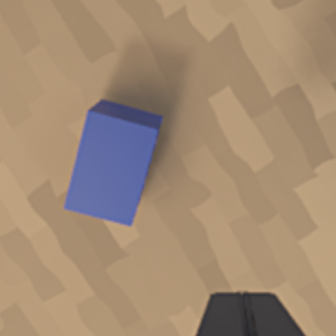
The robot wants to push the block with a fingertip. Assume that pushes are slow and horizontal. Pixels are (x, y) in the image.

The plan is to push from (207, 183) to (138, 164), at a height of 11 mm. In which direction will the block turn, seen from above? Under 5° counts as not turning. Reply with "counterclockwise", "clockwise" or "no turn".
no turn
